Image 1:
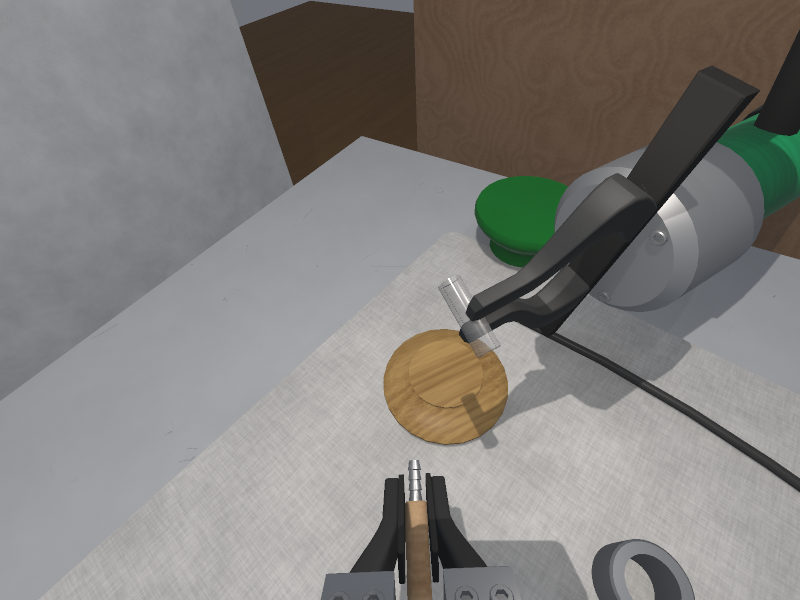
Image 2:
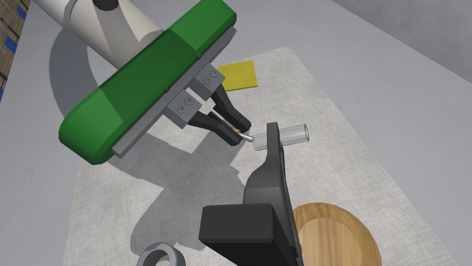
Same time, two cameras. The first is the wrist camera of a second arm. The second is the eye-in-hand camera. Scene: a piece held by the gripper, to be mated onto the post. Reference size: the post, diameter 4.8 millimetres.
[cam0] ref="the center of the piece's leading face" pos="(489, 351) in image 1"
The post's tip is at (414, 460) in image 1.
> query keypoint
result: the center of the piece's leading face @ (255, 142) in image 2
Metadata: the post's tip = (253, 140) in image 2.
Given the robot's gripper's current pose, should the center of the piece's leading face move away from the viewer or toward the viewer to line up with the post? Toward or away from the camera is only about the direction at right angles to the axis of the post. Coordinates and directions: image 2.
away
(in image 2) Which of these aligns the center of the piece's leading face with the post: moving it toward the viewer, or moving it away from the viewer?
away
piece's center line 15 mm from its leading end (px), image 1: (465, 310)
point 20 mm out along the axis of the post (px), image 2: (277, 148)
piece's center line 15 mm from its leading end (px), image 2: (283, 137)
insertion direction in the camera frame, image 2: [-0.81, -0.28, 0.51]
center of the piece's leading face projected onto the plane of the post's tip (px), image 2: (216, 129)
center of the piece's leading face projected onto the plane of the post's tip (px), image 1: (503, 436)
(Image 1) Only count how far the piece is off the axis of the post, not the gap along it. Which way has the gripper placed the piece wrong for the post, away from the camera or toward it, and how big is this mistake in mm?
Toward the camera, 38.1 mm.
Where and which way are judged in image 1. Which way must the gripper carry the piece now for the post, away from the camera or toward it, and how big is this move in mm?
Away from the camera, 38.1 mm.
